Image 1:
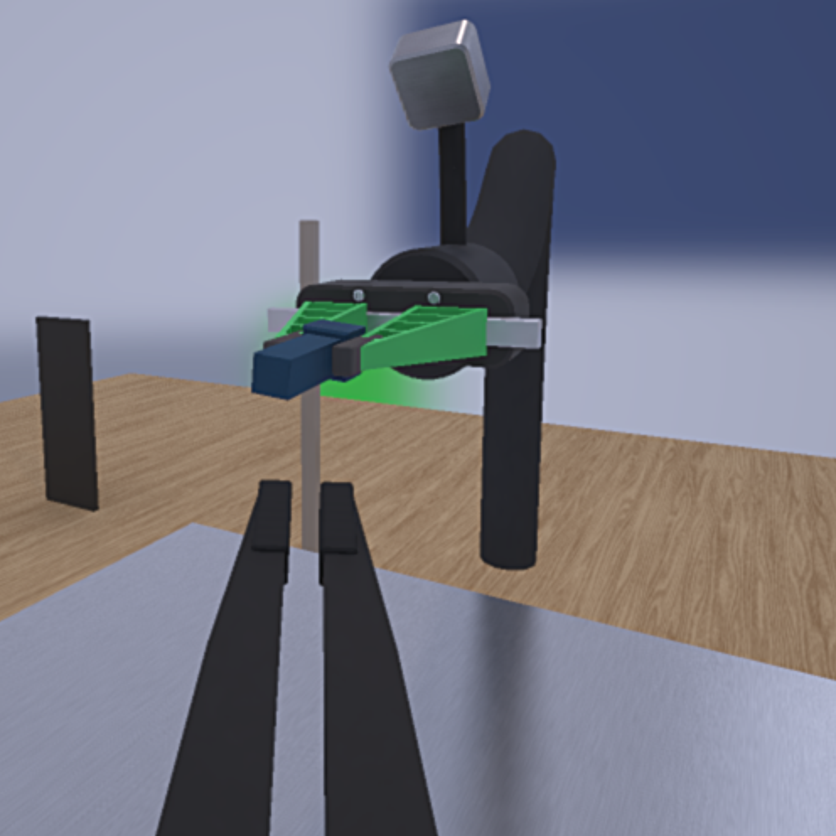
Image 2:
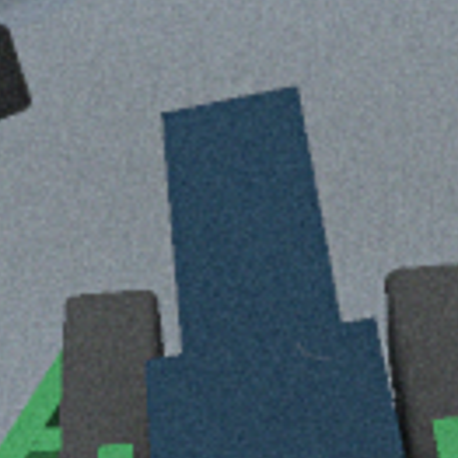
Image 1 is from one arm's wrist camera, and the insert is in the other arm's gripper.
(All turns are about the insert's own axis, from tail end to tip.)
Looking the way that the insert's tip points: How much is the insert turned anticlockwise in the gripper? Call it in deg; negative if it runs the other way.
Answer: 6.1
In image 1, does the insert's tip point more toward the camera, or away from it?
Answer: toward
